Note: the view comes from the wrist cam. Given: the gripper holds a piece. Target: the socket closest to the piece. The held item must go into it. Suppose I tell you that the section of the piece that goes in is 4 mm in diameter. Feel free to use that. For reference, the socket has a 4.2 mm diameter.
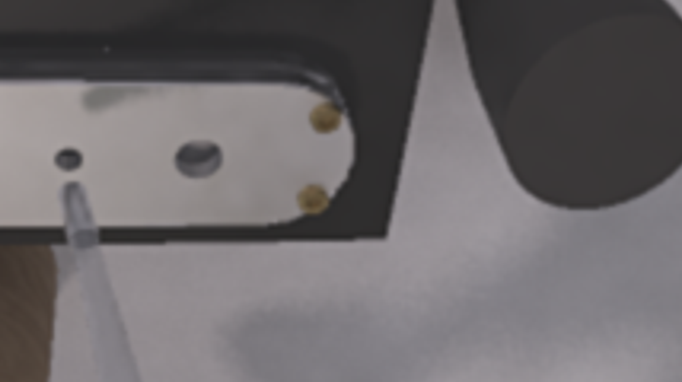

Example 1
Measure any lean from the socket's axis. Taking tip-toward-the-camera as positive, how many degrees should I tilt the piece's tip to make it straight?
-8.4 degrees

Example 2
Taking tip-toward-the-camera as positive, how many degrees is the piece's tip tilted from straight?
8.4 degrees

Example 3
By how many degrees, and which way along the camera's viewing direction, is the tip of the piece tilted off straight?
8.4° toward the camera

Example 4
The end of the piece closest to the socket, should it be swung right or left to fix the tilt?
It should be swung right.

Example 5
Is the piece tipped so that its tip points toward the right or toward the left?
Its tip points toward the left.

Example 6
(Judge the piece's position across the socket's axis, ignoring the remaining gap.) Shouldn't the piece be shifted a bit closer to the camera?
No

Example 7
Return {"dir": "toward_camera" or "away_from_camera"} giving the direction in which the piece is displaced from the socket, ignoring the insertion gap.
{"dir": "toward_camera"}

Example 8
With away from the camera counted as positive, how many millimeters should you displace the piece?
5.7 mm
